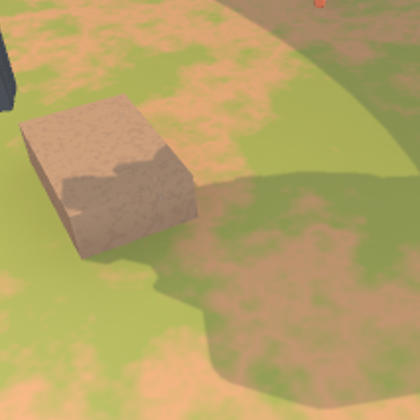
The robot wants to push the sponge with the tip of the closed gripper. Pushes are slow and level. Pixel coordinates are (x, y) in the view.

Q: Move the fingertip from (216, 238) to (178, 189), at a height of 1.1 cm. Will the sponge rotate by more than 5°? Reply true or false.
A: true
